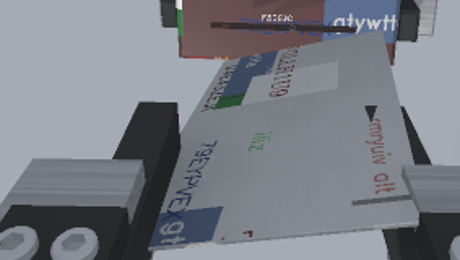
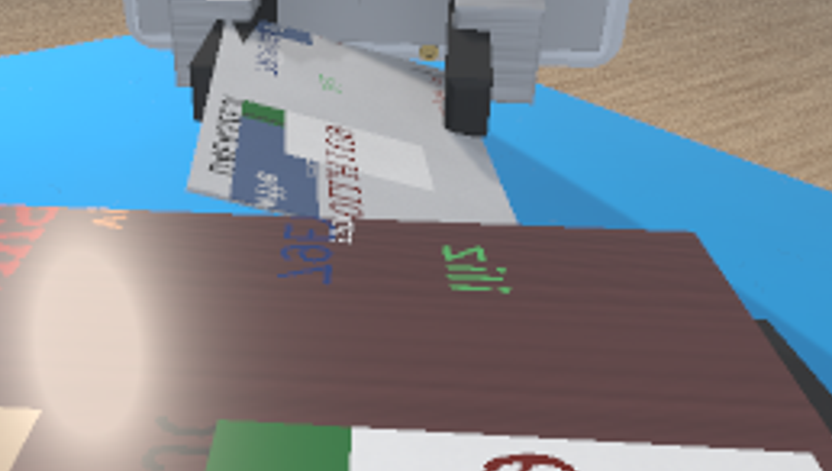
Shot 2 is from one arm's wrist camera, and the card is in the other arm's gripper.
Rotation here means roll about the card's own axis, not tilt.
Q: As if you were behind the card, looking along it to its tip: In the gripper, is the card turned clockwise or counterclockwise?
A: Counterclockwise

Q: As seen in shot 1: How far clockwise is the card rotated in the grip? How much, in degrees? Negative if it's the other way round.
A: -16

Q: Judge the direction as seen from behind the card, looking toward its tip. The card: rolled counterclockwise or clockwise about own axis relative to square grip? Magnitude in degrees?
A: Counterclockwise, 16°

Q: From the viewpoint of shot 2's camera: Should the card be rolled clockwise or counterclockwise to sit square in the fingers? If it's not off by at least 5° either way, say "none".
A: Counterclockwise
